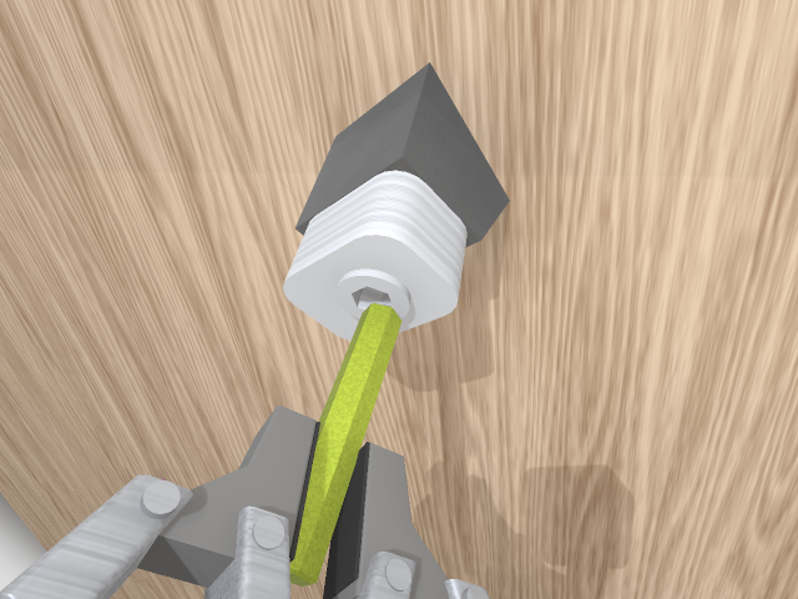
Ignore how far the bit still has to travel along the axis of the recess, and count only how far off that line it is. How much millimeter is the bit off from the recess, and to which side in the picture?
3 mm to the right

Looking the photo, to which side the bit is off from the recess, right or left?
Right

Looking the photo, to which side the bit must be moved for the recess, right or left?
Left

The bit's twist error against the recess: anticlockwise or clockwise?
The twist error is anticlockwise.

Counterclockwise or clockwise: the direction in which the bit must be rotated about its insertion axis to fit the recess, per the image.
clockwise

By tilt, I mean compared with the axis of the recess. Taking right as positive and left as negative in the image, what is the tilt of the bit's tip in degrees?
5°

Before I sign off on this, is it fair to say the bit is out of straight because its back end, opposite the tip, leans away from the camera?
No

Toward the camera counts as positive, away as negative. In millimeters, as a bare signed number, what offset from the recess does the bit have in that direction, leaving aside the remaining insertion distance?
-2

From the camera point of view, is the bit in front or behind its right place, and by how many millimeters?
Behind, 2 mm

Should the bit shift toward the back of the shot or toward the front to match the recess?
Toward the front
